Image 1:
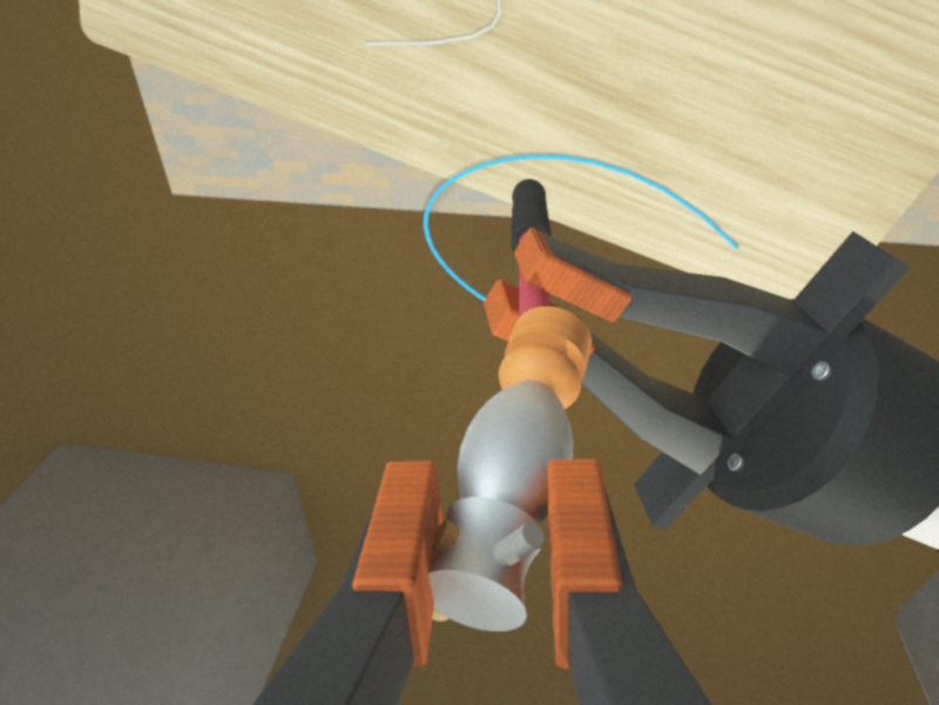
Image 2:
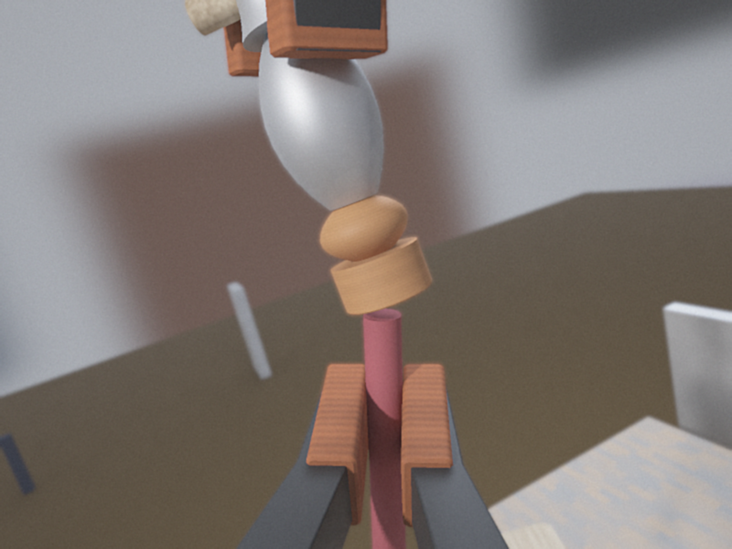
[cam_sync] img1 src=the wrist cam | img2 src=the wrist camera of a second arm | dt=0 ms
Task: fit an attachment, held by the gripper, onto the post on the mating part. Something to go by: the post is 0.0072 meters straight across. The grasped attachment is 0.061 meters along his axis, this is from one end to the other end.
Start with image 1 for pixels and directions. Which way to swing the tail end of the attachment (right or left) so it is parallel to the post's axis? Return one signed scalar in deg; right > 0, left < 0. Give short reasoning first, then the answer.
Leading end at x=552, y=337
50 mm back along its center line: x=490, y=540
If it were straight, that would be at x=568, y=489
The difference has a component of 83.1 px left
At about 6.73 px/mm, that's 83.1 / 6.73 = 12.3 mm
Its tail end leans asin(12.3 / 50) = 14° that way, so its leading end points right
So: 14

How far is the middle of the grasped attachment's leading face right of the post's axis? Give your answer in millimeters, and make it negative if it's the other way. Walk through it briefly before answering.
Leading end at x=552, y=337, post at x=536, y=327
Gap along the axis ≈ 4.5 mm
Pushed straight on, it lands at x=551, y=328
Its miss has a component of 15.1 px right
Scale that way ≈ 4.68 px/mm
Offset = 15.1 / 4.68 = 3.2 mm
So: 3.2

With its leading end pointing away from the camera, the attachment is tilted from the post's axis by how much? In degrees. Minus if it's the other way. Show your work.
Leading end at x=552, y=337
50 mm back along its center line: x=490, y=540
If it were straight, that would be at x=568, y=489
The difference has a component of 59.1 px away from the camera
At about 5.26 px/mm, that's 59.1 / 5.26 = 11.2 mm
Its tail end leans asin(11.2 / 50) = 13° that way, so its leading end points towards the camera
So: -13

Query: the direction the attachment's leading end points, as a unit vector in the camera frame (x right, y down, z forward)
[0.28, -0.65, 0.71]

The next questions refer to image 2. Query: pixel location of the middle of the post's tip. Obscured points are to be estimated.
x=382, y=314

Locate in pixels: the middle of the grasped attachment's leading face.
x=389, y=296

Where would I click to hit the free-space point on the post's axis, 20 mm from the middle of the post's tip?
x=379, y=208

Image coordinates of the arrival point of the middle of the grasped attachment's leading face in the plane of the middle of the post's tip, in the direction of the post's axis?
x=390, y=320
